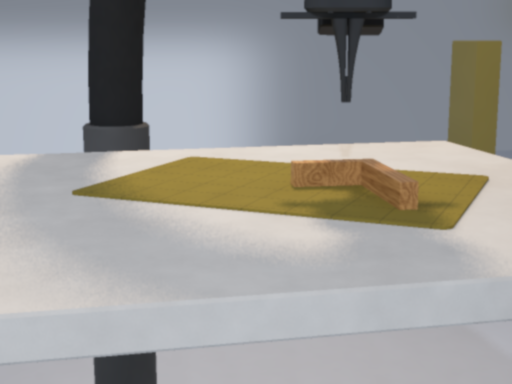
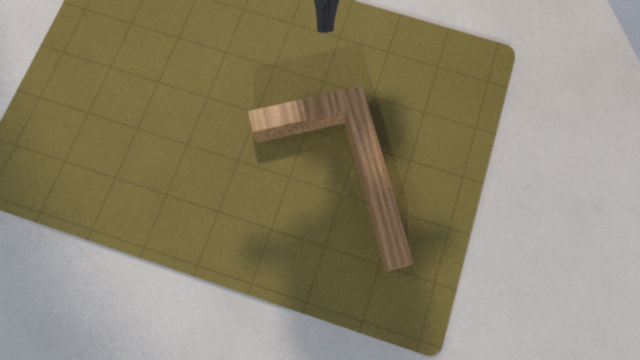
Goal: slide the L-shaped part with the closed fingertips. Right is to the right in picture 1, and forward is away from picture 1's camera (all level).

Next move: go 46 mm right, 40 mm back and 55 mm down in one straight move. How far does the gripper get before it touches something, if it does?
All the way
